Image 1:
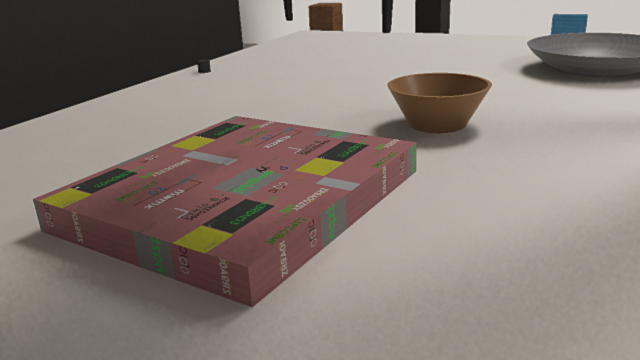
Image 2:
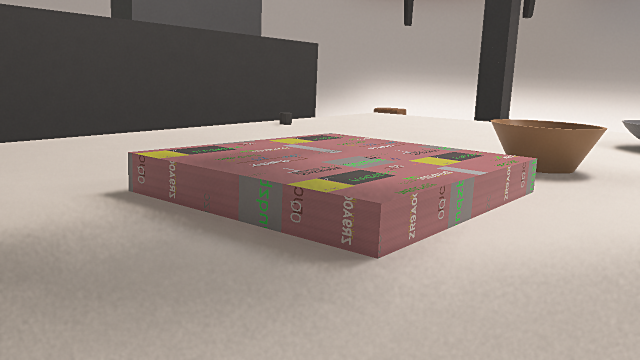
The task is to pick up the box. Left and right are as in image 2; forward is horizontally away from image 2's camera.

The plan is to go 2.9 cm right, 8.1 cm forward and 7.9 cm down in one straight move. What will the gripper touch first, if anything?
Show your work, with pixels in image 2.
Path of the gripper's tip: (460, 22) to (463, 126)
Height above the table: 11.7 cm to 3.8 cm
Nothing is in the way.
Answer: Nothing
